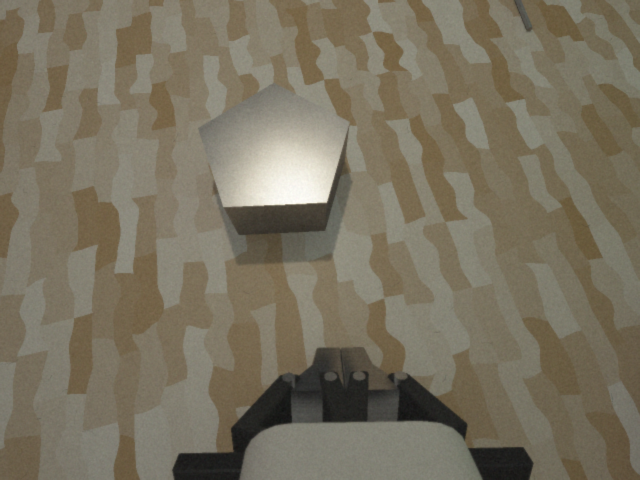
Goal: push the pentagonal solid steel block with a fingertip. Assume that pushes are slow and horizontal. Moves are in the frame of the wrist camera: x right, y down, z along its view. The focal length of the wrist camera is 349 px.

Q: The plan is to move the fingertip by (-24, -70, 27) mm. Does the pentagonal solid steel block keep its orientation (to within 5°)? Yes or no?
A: Yes

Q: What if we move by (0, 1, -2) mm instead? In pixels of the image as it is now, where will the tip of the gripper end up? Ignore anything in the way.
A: (340, 367)

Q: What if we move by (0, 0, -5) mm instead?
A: (340, 367)

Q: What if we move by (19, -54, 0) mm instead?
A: (384, 237)
